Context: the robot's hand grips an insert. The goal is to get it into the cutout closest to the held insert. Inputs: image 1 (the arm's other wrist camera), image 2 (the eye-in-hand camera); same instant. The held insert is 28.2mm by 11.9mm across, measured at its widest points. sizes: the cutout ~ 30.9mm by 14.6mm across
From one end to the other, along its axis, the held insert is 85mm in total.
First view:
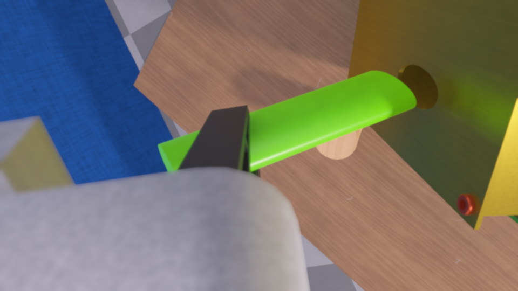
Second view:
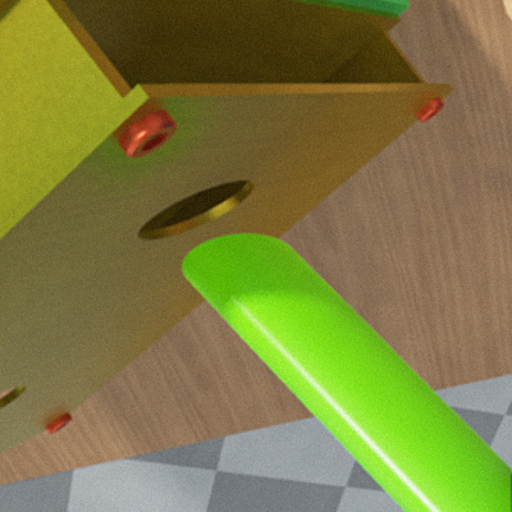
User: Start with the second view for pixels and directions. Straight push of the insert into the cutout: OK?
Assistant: No. Tilt the insert's tail end 5 degrees left and 20 degrees away from the camera, pivoting on its tip. Roll it 4 degrees counterclockwise, as seen from its tail end. Move the insert 2.0 mm away from the camera. Then slide it straight in.
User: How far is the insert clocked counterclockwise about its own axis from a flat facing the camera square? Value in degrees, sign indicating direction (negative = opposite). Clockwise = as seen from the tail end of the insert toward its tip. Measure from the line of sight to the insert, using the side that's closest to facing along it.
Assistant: 21
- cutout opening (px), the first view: (416, 86)
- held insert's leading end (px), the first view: (389, 89)
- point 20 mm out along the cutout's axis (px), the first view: (365, 84)
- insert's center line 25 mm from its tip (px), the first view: (331, 110)
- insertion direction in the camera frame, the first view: [0.99, 0.00, 0.17]
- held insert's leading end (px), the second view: (243, 264)
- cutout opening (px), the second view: (200, 209)
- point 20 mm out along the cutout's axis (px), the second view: (277, 309)
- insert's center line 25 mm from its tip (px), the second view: (346, 370)
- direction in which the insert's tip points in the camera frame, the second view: [-0.70, -0.66, 0.28]
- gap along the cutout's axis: 11.3 mm
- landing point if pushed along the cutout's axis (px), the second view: (199, 207)
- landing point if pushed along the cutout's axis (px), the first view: (417, 90)
